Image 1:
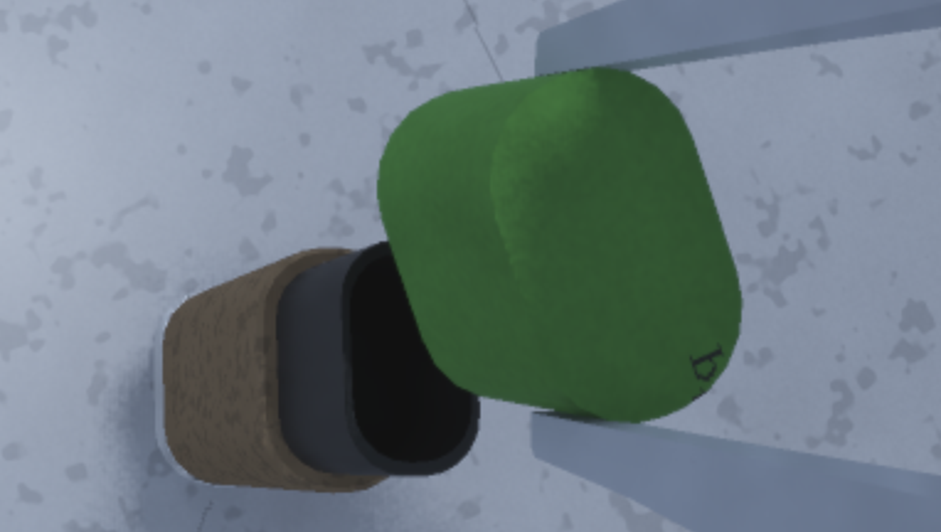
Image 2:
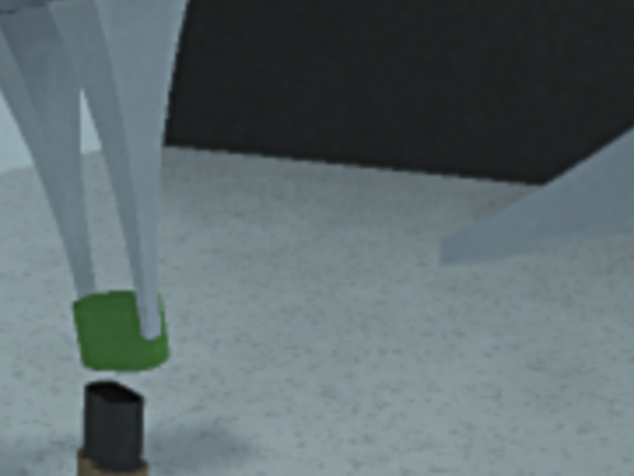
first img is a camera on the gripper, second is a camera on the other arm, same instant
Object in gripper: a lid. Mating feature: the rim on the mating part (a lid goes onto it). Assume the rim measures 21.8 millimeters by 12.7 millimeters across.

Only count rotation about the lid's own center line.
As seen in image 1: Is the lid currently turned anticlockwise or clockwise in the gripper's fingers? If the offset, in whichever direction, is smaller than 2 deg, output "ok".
anticlockwise

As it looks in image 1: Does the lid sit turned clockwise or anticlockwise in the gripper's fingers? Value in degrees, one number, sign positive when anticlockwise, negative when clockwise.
21

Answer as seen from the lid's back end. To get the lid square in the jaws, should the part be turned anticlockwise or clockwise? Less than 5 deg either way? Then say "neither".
clockwise
